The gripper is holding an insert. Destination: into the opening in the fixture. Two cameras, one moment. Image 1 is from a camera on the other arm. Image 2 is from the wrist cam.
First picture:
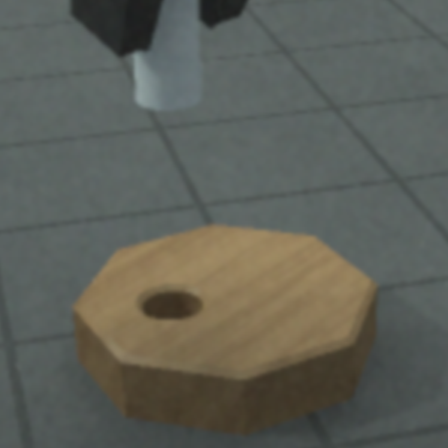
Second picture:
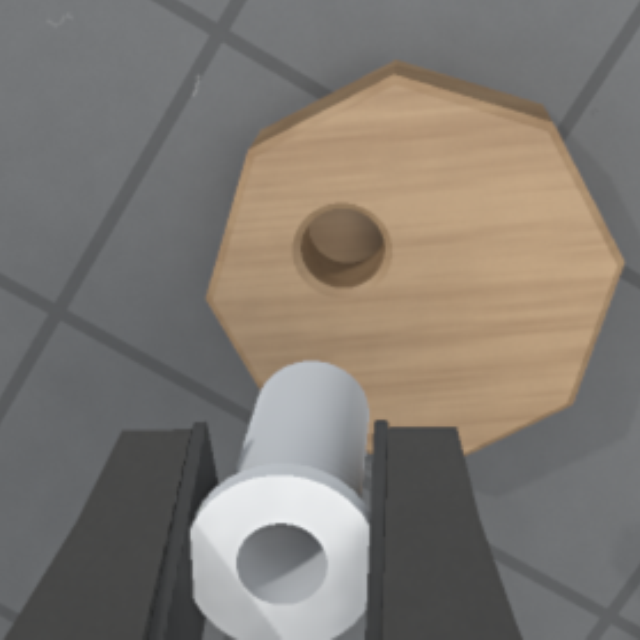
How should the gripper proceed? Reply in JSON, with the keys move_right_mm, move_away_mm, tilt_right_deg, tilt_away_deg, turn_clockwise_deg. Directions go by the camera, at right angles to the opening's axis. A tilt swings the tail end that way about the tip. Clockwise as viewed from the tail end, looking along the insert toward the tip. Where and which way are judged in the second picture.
{"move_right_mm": -0.5, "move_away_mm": -2.5, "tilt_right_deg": 0, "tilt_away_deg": 0, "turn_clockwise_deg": 0}
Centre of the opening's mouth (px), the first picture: (172, 301)
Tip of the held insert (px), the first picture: (169, 98)
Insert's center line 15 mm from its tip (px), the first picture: (165, 24)
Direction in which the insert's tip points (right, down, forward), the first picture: [0.01, 0.88, 0.48]
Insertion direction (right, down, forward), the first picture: [0.01, 0.88, 0.48]
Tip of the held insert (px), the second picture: (312, 413)
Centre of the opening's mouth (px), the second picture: (342, 251)
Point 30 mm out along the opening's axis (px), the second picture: (325, 330)
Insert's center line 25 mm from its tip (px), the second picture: (285, 548)
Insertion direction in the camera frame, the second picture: [0.00, -0.19, 0.98]
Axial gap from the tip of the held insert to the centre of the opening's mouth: 47.3 mm
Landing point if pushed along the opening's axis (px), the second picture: (342, 266)
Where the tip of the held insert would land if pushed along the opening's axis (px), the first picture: (180, 305)
